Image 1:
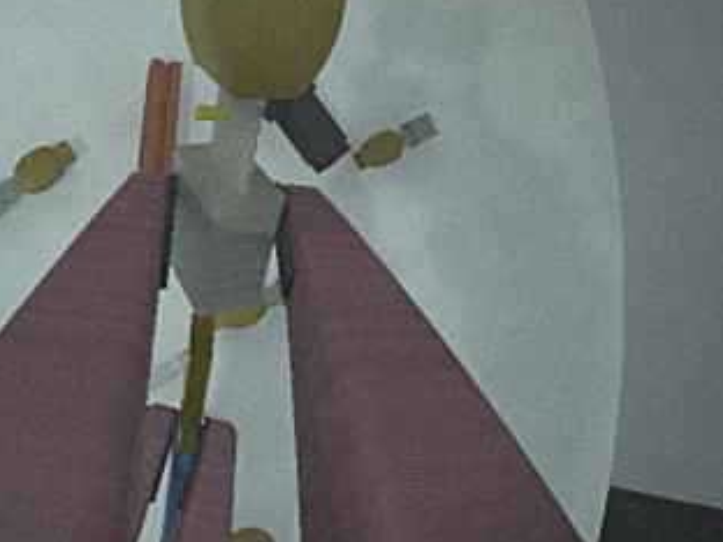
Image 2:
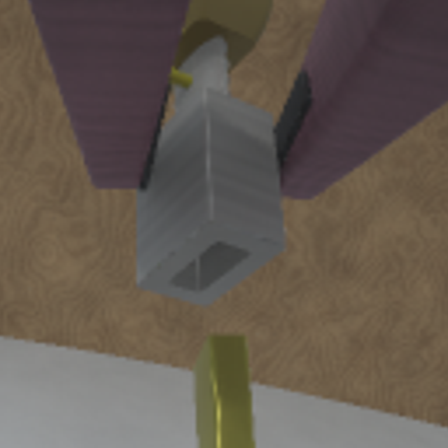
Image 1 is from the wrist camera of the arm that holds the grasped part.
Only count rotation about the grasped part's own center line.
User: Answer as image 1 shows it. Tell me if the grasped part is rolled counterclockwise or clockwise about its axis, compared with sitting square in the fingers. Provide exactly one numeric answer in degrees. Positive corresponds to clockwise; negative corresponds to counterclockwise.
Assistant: -22

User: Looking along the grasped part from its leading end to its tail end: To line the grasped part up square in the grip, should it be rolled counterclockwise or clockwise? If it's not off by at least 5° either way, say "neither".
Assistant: counterclockwise

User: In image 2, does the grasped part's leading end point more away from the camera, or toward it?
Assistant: toward

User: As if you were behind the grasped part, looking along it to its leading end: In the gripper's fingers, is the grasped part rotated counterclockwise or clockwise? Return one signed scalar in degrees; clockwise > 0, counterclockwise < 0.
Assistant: -22

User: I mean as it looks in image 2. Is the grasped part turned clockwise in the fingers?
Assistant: yes
